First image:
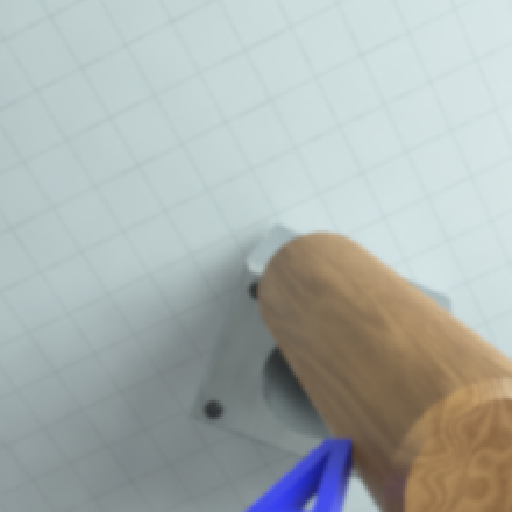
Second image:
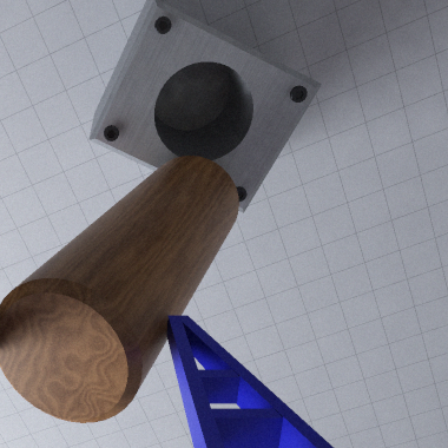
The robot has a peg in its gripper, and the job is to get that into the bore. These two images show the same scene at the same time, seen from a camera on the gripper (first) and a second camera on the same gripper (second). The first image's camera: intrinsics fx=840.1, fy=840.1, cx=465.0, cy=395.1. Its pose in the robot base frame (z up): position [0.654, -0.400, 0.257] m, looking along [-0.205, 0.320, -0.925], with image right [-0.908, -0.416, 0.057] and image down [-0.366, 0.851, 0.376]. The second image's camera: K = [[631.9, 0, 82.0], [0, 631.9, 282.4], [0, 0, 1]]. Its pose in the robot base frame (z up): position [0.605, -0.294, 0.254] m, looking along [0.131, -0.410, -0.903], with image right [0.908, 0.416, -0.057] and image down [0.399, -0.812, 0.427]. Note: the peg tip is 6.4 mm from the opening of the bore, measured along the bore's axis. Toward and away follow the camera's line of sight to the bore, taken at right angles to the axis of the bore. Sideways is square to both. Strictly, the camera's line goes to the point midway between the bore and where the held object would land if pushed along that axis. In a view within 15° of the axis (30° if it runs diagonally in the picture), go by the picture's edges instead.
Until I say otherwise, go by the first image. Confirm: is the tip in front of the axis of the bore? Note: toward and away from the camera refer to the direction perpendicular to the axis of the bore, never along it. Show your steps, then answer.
The first image: tip at (319, 292), bore at (320, 385)
The second image: tip at (192, 201), bore at (203, 113)
Let g be the gap along the axis, d the offset away from the first image's camera, and s the offset to the right in the first image
s ≈ -7.4 mm
In the first image it looks -21.7 mm out along the axis: 0.38 g + 0.92 d + 0.04 s = -21.7
In the second image it looks 21.3 mm out along the axis: 0.22 g - 0.54 d - 0.81 s = 21.3
Solving: g = 6.2 mm, d = -25.8 mm
Final answer: yes

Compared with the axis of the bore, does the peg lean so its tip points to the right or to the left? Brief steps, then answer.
Tip at (319, 292)
50 mm back along its center line: (379, 358)
If it were straight, that would be at (292, 362)
The difference has a component of 82.2 px to the right
At about 5.32 px/mm, that's 82.2 / 5.32 = 15.5 mm
Its tail end leans asin(15.5 / 50) = 18° that way, so its tip points to the left
Final answer: left
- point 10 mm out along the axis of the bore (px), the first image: (316, 399)
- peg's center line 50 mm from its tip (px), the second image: (147, 255)
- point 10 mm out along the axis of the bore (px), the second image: (207, 119)
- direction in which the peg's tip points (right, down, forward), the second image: [0.38, -0.38, 0.84]
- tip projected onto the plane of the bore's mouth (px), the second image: (190, 195)
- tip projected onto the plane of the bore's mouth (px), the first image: (322, 285)
